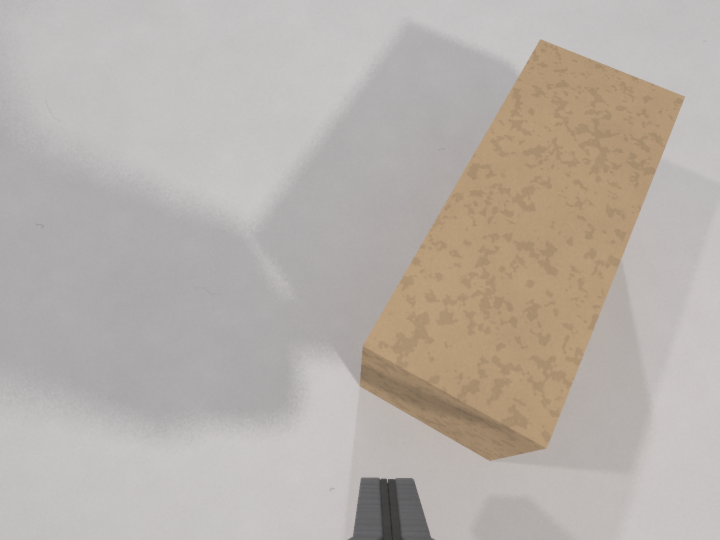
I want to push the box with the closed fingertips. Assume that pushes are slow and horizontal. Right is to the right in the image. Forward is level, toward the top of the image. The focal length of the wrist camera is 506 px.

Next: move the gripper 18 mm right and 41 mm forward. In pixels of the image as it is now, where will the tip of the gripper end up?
(440, 363)

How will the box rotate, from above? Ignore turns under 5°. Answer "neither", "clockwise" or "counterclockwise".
neither

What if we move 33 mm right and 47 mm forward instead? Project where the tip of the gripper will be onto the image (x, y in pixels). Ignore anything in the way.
(484, 345)

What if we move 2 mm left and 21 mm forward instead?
(379, 428)
